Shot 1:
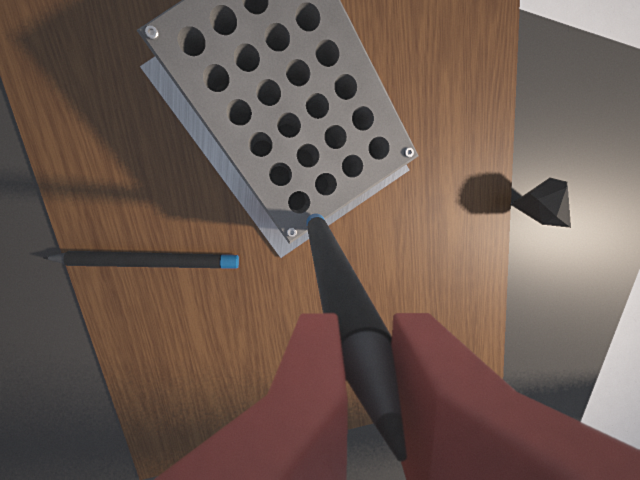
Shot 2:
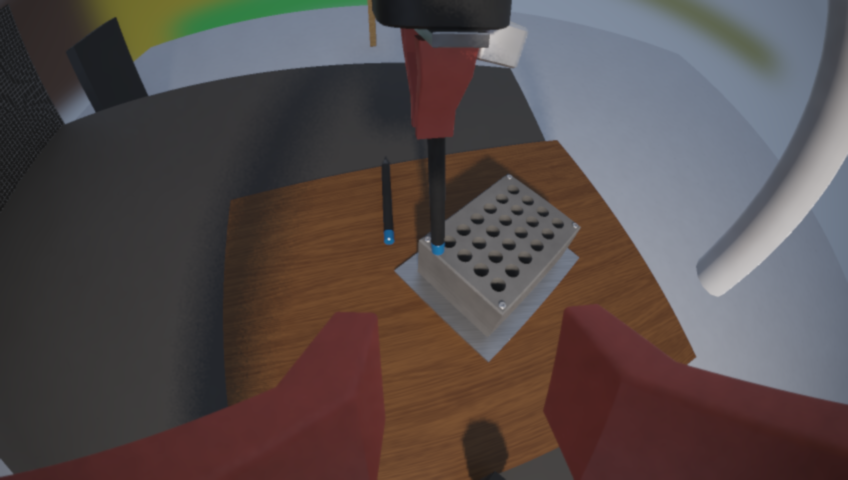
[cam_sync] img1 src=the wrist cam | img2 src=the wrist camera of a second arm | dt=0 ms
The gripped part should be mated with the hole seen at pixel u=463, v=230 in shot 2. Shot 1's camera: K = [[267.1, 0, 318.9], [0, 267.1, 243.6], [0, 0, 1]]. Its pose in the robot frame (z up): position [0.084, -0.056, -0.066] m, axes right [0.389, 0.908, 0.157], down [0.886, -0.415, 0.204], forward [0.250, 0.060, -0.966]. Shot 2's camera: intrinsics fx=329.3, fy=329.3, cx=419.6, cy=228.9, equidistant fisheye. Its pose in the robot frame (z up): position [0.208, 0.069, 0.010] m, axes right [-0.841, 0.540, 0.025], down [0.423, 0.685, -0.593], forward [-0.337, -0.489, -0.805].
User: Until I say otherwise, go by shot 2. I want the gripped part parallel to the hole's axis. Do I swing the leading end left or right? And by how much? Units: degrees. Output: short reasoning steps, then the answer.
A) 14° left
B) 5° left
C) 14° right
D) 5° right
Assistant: Leading end at (437, 250)
50 mm back along its center line: (437, 209)
If it were straight, that would be at (442, 212)
The difference has a component of 5.9 px left
At about 1.41 px/mm, that's 5.9 / 1.41 = 4.2 mm
Its tail end leans asin(4.2 / 50) = 5° that way, so its leading end points right
Answer: B

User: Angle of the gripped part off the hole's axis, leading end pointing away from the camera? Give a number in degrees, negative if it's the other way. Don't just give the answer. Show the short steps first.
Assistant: Leading end at (437, 250)
50 mm back along its center line: (437, 209)
If it were straight, that would be at (442, 212)
The difference has a component of 2.6 px away from the camera
At about 1.08 px/mm, that's 2.6 / 1.08 = 2.4 mm
Its tail end leans asin(2.4 / 50) = 3° that way, so its leading end points toward the camera
Answer: -3

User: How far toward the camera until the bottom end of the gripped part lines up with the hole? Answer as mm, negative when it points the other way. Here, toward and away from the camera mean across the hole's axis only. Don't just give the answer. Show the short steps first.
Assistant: Leading end at (437, 250), hole at (463, 230)
Gap along the axis ≈ 2.8 mm
Pushed straight in, it lands at (437, 252)
Its miss has a component of 26.6 px toward the camera
Scale that way ≈ 0.95 px/mm
Offset = 26.6 / 0.95 = 28.0 mm
Answer: -28.0
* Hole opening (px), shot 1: (280, 174)
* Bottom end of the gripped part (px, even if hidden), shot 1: (315, 222)
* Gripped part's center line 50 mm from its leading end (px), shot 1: (324, 245)
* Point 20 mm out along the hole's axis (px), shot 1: (281, 172)
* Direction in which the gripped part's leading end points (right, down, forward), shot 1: [-0.08, -0.27, 0.96]
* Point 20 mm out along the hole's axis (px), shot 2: (466, 215)
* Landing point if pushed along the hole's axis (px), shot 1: (314, 221)

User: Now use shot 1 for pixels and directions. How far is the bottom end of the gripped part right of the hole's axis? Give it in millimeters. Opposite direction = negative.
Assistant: 19.5

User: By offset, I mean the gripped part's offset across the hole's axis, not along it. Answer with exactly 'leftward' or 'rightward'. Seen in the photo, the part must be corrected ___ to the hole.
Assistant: leftward

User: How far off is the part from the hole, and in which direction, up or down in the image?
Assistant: 27.3 mm down
